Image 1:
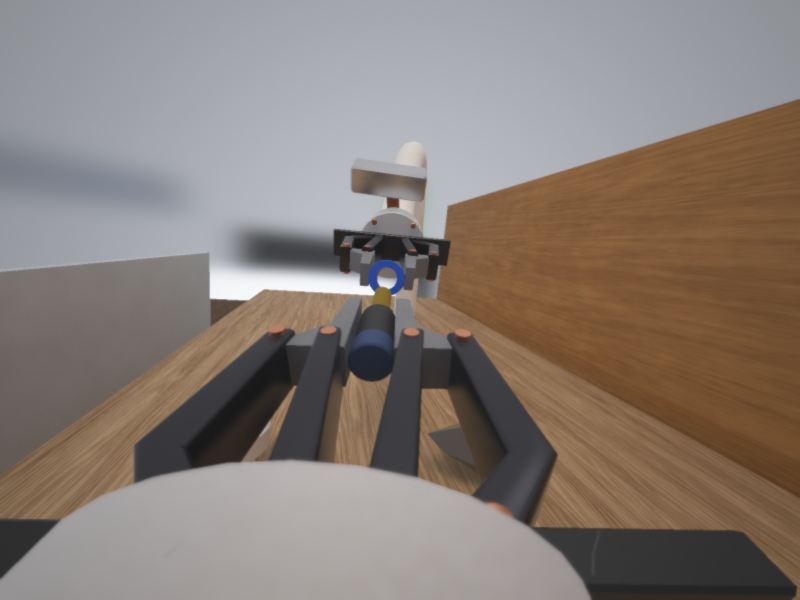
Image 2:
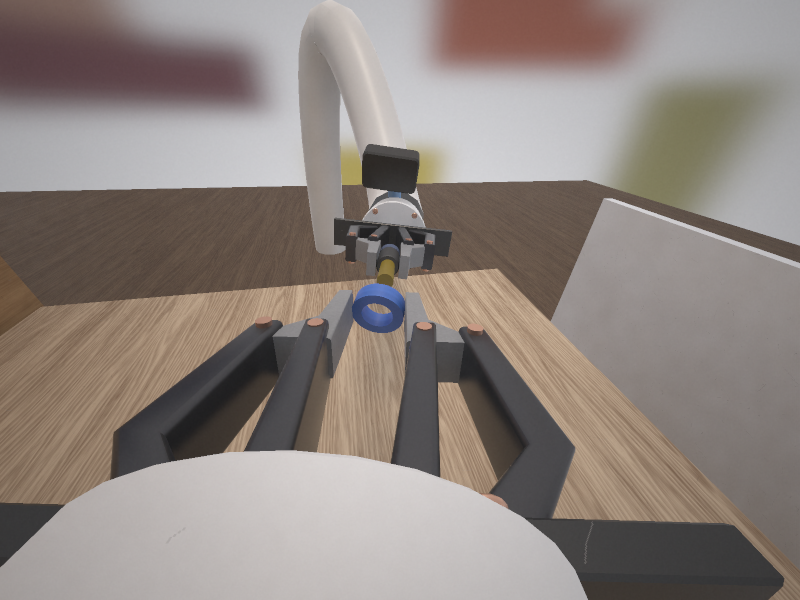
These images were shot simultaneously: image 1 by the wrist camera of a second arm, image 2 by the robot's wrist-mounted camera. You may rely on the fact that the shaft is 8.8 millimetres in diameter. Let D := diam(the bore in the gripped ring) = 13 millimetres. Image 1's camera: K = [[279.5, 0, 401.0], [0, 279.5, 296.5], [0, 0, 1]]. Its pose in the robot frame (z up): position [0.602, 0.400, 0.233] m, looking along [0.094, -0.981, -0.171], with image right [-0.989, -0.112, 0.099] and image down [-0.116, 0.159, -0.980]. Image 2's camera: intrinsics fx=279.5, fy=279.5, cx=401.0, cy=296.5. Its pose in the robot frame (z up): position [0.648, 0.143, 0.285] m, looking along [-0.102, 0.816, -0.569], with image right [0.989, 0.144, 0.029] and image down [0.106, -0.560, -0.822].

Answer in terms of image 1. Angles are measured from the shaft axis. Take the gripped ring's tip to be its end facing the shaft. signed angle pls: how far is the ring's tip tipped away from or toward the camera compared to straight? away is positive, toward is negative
-18°

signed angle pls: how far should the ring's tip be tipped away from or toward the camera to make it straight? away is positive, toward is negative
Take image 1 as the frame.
+18°
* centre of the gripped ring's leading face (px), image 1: (385, 278)
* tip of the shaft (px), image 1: (382, 294)
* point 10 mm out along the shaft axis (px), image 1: (383, 288)
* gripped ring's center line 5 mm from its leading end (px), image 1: (387, 278)
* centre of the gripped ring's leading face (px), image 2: (380, 302)
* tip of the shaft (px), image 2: (384, 281)
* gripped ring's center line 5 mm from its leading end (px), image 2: (378, 311)
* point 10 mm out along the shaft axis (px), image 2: (383, 288)
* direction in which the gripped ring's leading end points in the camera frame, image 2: [0.14, -0.66, 0.74]
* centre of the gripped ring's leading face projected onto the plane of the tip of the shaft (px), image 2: (384, 281)
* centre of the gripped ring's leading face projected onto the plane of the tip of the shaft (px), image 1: (383, 294)

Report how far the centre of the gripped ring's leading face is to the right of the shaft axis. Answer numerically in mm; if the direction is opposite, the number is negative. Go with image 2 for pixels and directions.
0
